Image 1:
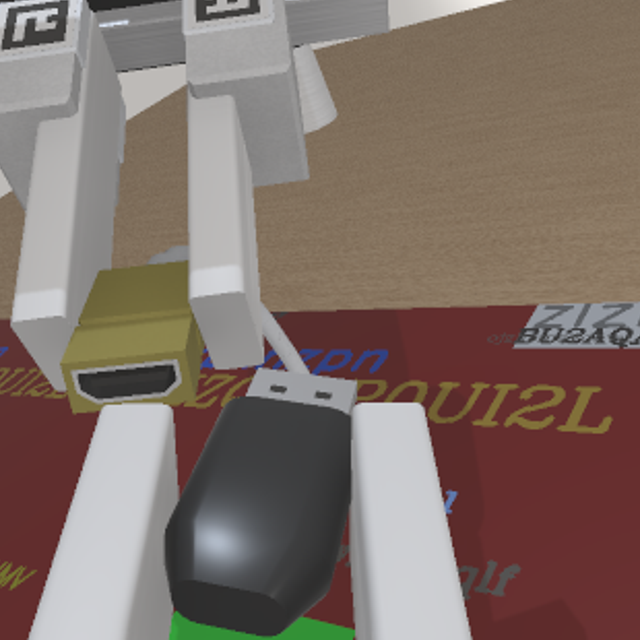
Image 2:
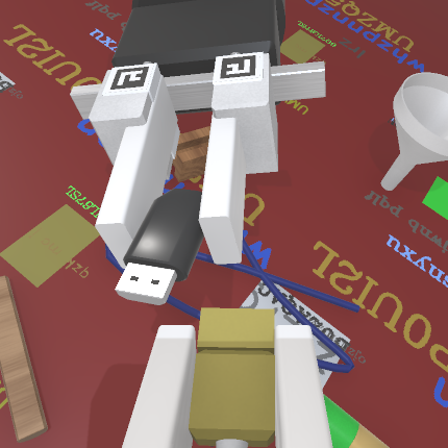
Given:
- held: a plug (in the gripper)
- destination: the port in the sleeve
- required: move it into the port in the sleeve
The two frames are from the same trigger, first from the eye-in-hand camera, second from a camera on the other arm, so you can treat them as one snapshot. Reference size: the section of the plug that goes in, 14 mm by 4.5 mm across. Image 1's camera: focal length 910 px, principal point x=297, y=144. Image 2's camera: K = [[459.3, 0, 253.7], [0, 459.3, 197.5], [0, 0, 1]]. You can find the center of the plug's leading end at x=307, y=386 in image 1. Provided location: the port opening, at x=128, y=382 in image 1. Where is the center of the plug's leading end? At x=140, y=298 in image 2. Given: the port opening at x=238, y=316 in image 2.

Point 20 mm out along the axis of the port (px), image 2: x=241, y=251

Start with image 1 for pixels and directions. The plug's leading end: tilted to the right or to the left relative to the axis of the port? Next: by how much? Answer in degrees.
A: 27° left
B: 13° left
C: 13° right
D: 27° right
C

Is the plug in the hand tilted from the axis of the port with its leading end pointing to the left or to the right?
Right
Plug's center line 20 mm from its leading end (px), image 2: x=168, y=238

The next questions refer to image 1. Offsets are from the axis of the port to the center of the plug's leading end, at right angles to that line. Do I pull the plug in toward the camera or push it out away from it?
Push it out away from the camera, 6.6 mm.

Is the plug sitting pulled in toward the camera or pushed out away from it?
Pulled in toward the camera, 6.6 mm.
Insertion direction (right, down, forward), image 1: [0.00, -0.36, 0.93]

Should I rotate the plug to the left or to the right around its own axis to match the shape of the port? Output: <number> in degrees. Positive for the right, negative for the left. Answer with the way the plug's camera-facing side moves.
-7

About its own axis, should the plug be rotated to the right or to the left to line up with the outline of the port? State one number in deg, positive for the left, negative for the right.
+7
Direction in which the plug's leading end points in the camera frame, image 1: [0.23, -0.38, 0.90]
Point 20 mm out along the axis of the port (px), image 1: x=100, y=479
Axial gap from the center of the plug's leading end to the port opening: 4.9 mm
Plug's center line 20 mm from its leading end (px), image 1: x=270, y=489

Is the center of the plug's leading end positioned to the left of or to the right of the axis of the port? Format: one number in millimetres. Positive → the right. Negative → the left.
+25.3
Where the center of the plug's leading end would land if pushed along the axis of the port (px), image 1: x=307, y=366
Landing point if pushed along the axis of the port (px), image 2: x=137, y=315

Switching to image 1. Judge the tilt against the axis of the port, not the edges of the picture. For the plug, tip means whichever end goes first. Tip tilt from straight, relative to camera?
4° toward the camera.

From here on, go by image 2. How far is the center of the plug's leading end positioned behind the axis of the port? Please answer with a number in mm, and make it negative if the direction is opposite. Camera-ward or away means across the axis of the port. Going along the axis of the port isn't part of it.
+5.1

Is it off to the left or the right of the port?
left
